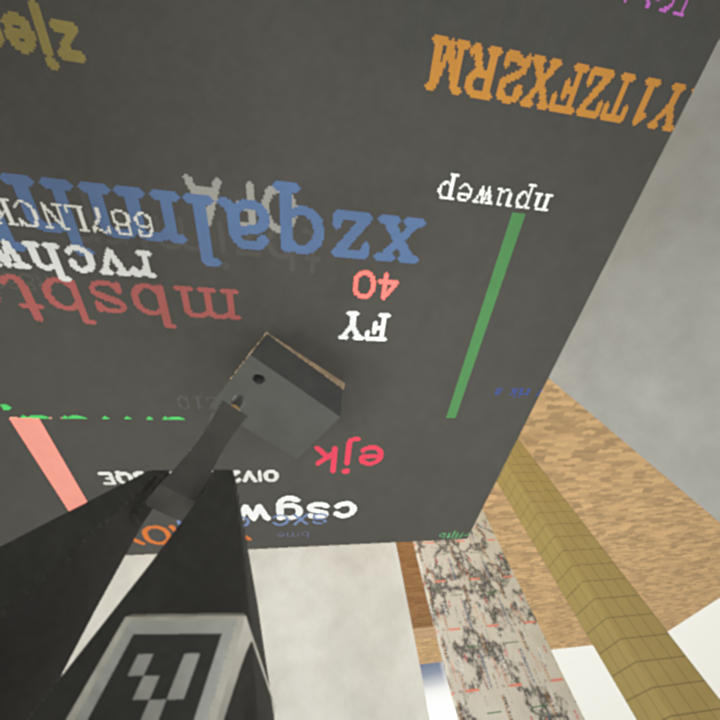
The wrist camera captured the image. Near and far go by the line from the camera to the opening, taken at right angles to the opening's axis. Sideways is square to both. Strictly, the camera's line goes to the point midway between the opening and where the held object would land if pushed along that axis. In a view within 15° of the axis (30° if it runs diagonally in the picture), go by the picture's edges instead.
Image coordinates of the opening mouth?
(258, 379)
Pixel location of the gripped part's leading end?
(240, 398)
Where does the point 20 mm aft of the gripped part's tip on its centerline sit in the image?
(219, 430)
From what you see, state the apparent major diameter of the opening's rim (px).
12
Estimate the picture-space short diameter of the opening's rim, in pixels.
10
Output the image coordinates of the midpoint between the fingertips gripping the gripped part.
(193, 474)
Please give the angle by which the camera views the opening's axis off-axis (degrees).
34
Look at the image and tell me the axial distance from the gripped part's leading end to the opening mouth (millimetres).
18.6
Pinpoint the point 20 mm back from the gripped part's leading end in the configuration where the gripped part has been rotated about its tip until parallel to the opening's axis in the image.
(219, 430)
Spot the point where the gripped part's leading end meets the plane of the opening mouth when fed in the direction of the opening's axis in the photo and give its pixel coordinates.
(254, 376)
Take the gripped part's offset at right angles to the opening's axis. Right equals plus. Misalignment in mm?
-2.2 mm
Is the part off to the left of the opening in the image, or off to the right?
It's off to the left.
